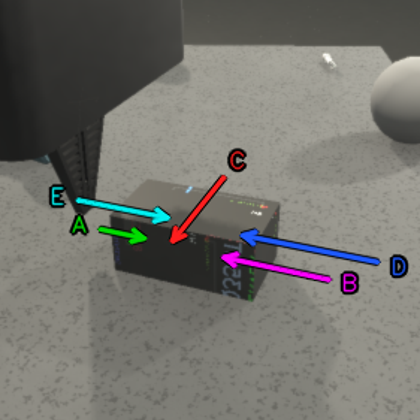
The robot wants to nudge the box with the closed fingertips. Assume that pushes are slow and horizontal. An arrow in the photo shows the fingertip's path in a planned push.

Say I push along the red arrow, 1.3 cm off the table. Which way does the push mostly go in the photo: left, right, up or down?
down

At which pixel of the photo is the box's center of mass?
(196, 236)

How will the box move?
It slides, and turns counterclockwise by about 35° (seen from above).
